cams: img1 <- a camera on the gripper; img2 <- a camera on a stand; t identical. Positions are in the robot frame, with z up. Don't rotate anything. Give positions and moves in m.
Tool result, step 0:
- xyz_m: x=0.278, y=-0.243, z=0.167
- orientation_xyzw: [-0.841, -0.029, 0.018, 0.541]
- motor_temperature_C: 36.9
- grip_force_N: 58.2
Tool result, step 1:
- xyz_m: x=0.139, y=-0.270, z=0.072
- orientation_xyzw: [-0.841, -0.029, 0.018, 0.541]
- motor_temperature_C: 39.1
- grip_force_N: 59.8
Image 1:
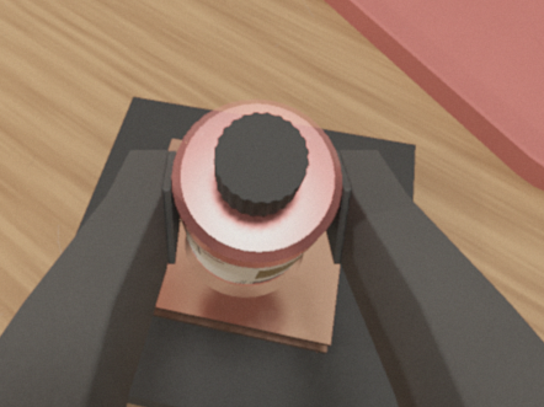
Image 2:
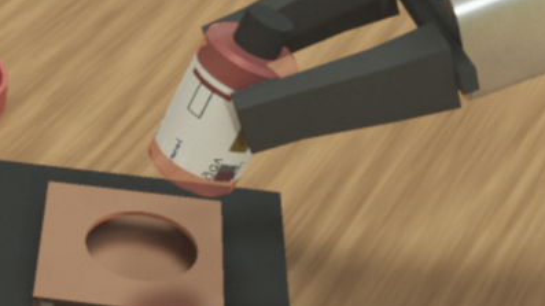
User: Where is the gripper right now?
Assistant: x=0.139, y=-0.270, z=0.072
